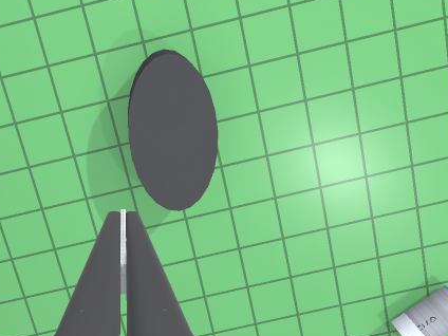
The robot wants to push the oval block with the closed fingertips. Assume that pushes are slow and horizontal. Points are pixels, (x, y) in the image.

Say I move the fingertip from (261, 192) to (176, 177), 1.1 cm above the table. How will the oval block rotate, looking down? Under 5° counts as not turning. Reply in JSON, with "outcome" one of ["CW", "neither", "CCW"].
{"outcome": "CW"}
